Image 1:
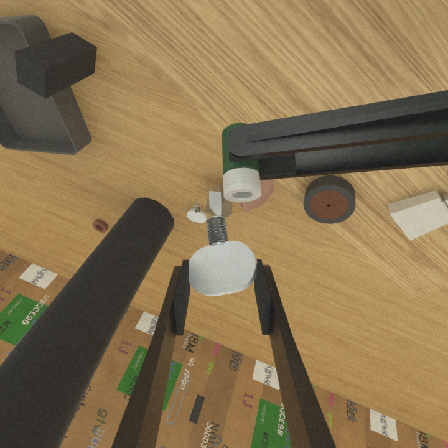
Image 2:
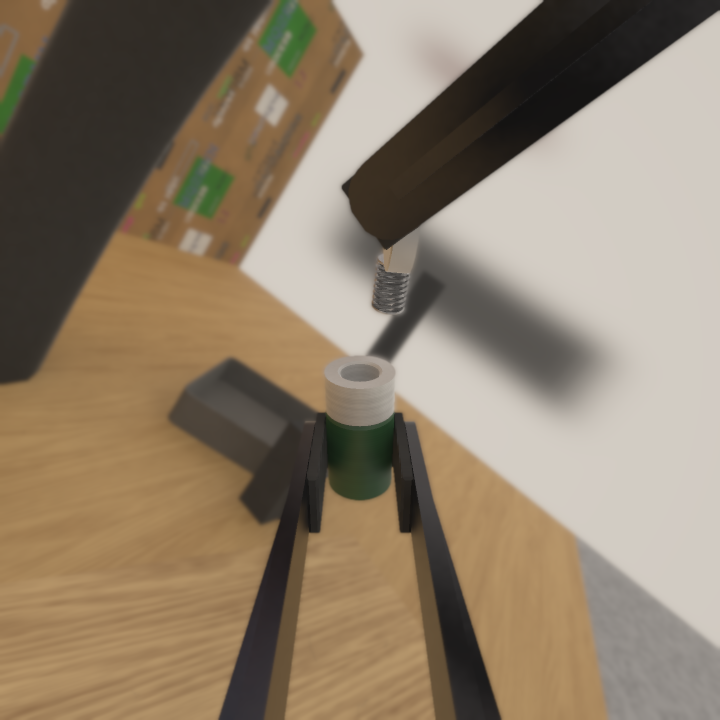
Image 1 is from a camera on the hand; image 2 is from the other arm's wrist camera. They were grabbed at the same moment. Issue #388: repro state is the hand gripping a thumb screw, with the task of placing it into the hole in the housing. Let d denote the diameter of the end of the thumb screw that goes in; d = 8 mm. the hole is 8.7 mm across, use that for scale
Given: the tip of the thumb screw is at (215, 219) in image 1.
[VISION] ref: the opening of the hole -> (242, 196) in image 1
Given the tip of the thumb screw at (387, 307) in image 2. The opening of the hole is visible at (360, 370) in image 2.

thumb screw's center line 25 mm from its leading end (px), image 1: (223, 280)
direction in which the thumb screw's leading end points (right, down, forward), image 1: [-0.13, -0.91, 0.40]
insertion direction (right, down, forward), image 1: [-0.04, -0.96, 0.28]
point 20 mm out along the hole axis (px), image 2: (360, 282)
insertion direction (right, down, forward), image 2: [0.00, 0.89, 0.45]
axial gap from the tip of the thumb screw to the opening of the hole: 10.9 mm
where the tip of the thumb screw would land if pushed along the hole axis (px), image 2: (386, 350)
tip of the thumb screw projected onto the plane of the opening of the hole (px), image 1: (215, 194)
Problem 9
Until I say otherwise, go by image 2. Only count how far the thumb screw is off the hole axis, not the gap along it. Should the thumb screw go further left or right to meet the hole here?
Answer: left
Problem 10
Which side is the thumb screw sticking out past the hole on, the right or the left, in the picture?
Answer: right
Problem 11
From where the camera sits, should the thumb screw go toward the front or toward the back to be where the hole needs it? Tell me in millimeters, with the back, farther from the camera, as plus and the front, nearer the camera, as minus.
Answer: -10.2 mm
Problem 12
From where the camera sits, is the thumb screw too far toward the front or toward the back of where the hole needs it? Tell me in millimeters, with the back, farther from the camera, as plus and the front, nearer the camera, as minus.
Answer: +10.2 mm
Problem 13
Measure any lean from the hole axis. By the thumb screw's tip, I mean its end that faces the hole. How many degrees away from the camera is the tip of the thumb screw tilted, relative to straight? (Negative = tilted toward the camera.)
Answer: 7°
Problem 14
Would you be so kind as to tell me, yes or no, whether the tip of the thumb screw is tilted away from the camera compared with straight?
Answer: Yes
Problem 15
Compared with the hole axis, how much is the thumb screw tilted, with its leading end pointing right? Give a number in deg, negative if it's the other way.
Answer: -6
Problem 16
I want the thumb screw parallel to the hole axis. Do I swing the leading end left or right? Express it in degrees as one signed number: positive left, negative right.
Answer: -6
